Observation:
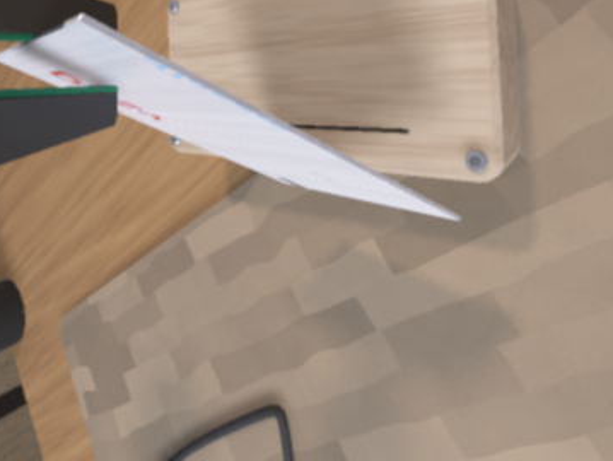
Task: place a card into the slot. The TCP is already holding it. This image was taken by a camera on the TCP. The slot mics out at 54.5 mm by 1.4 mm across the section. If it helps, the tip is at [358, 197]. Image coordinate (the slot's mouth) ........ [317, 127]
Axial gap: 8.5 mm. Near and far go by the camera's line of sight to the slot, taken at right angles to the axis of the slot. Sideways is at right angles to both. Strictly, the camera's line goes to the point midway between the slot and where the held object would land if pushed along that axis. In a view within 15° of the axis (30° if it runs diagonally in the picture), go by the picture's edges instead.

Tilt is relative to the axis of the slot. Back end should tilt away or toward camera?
toward
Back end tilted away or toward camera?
away
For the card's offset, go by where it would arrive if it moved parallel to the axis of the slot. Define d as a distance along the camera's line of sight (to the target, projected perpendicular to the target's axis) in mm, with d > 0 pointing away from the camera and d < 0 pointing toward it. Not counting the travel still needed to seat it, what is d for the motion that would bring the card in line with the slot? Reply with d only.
9
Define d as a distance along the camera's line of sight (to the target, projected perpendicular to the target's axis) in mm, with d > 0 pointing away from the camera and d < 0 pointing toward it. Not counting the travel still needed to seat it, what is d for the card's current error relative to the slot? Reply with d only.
-9
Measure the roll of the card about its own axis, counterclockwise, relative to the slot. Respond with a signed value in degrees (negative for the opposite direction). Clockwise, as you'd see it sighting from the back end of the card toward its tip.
-2.6
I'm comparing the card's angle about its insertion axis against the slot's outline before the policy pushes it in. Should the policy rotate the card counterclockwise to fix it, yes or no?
Yes.
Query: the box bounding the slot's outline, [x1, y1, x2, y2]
[247, 122, 405, 133]
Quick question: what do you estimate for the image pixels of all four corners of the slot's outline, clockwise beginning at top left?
[247, 122], [405, 128], [405, 133], [247, 126]
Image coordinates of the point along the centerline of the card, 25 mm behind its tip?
[293, 167]
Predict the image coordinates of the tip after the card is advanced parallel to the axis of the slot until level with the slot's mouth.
[370, 190]
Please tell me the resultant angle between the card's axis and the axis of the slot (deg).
28.9 degrees
